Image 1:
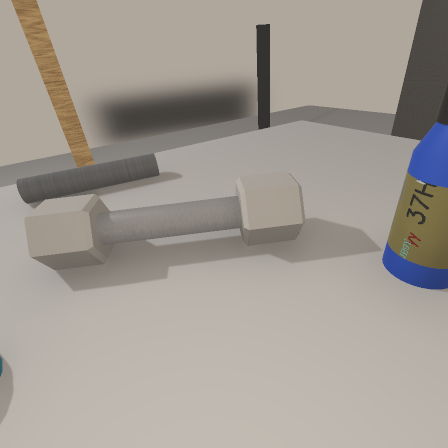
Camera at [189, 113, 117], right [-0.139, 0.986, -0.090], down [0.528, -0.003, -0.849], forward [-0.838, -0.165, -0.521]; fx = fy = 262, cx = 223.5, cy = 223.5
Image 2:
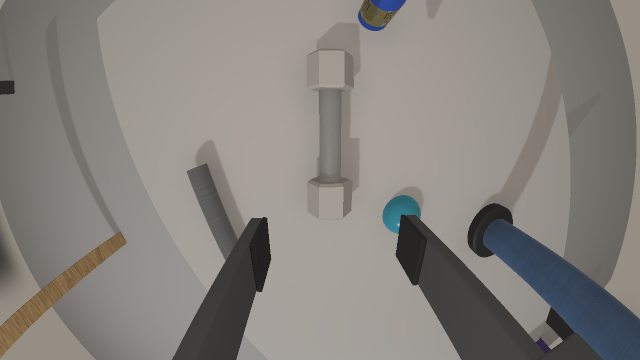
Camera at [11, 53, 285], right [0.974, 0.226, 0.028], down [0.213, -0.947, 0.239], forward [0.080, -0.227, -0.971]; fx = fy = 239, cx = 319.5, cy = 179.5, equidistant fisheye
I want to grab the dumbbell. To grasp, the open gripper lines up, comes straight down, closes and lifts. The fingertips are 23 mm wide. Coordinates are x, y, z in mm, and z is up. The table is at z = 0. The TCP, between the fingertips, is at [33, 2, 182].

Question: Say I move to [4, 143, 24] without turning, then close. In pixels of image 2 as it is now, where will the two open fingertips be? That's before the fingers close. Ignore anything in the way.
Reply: [297, 43] and [355, 44]

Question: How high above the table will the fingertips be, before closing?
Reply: 24 mm

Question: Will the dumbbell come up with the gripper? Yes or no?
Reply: No

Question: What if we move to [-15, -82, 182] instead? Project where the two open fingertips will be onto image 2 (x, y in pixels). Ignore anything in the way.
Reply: [189, 322] and [278, 333]

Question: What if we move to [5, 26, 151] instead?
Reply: [239, 167] and [348, 165]
